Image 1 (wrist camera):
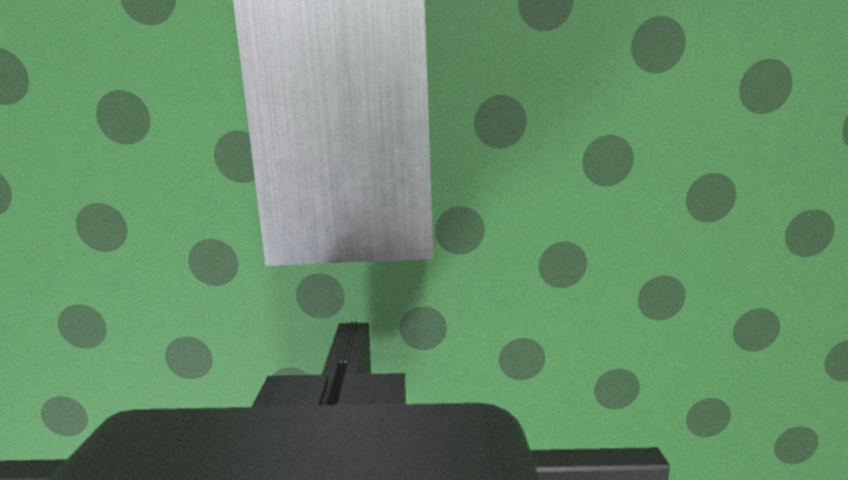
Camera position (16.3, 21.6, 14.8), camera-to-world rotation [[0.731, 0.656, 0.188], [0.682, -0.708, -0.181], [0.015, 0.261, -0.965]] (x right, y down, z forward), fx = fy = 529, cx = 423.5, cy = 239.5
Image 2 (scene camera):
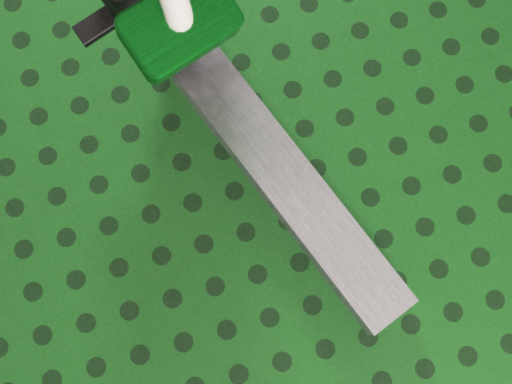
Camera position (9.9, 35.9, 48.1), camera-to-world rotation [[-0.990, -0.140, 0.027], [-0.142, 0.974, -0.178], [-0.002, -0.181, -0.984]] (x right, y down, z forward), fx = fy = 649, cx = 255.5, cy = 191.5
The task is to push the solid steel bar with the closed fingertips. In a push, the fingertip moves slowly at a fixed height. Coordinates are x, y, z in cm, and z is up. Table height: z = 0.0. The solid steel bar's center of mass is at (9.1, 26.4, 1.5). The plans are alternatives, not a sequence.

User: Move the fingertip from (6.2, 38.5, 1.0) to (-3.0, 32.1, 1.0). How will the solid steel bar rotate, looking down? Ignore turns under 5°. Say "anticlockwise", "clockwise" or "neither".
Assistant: anticlockwise

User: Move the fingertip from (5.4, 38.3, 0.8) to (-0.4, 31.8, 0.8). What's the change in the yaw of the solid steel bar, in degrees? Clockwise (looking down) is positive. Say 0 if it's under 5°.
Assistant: -19

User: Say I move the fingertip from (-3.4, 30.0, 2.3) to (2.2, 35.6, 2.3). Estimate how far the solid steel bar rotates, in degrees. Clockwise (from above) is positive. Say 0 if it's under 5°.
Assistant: 15

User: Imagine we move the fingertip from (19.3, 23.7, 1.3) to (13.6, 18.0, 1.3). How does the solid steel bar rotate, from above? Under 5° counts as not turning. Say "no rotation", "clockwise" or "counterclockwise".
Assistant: clockwise
